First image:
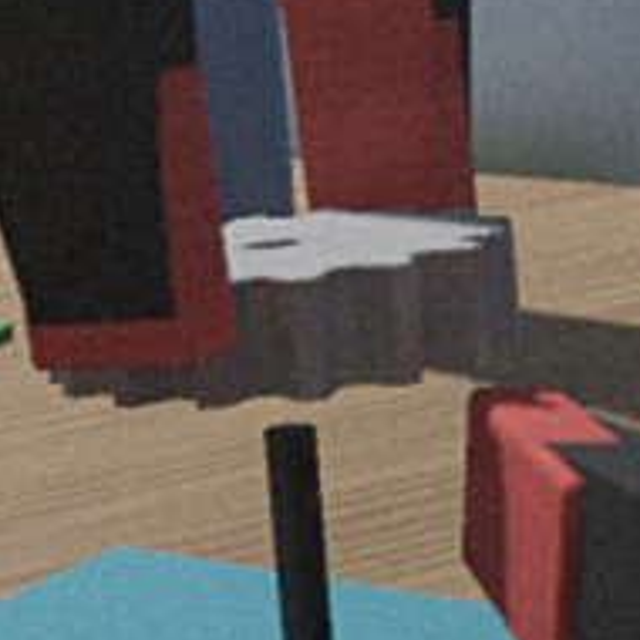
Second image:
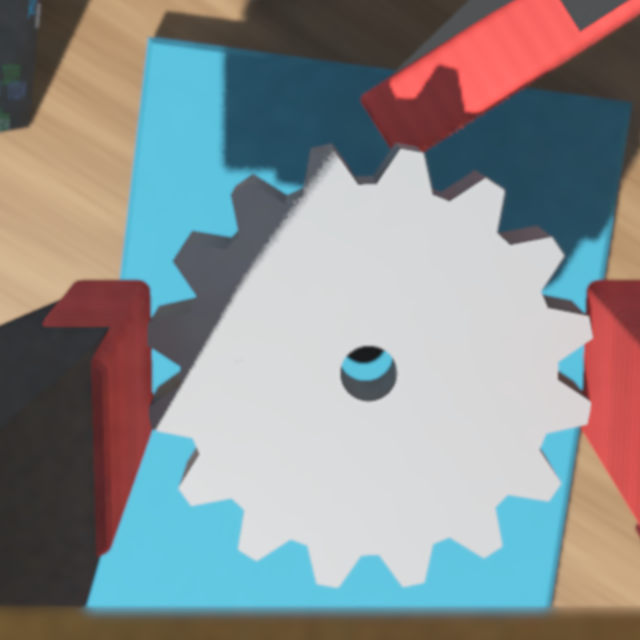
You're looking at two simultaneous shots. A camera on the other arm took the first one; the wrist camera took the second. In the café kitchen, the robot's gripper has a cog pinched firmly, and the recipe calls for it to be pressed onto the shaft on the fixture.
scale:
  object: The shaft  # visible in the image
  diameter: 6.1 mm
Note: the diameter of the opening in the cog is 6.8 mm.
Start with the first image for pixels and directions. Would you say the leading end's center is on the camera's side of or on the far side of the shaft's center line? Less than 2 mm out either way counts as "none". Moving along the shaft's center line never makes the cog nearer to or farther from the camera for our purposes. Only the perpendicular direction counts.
none

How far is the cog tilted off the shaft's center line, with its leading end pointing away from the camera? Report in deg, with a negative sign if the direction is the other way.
-1

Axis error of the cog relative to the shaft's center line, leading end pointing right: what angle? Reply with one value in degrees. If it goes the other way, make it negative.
1

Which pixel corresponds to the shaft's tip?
(289, 429)

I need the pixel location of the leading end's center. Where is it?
(282, 353)

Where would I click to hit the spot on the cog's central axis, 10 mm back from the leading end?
(274, 264)

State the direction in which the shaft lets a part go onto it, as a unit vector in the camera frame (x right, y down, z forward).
[0.10, 0.97, 0.23]

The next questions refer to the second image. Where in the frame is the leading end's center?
(365, 353)

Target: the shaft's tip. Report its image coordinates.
(363, 341)

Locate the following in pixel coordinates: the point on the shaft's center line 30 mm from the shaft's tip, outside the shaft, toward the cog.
(372, 385)

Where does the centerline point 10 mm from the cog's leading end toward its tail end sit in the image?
(368, 369)

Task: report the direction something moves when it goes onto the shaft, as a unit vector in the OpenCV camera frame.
[0.00, -0.15, 0.99]

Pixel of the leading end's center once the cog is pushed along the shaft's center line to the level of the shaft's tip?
(363, 341)

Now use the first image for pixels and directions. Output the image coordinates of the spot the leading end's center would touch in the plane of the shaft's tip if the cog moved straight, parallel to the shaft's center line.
(289, 429)

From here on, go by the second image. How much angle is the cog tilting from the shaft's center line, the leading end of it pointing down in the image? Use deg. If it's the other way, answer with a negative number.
-1

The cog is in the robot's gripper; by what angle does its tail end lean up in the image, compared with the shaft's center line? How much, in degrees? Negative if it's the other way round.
-1
